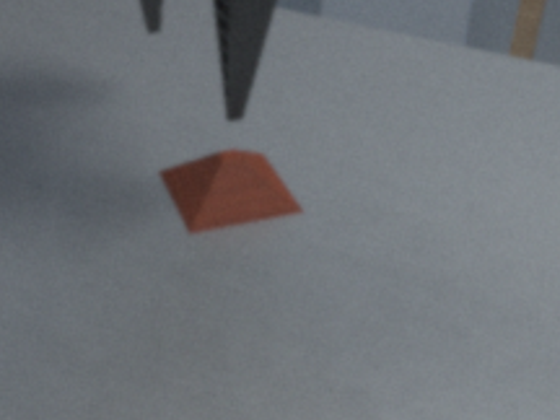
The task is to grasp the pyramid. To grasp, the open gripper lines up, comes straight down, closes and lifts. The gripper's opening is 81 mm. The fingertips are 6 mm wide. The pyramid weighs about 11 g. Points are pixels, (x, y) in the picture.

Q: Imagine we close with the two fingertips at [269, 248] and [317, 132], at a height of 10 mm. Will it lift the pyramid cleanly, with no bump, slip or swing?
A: No.
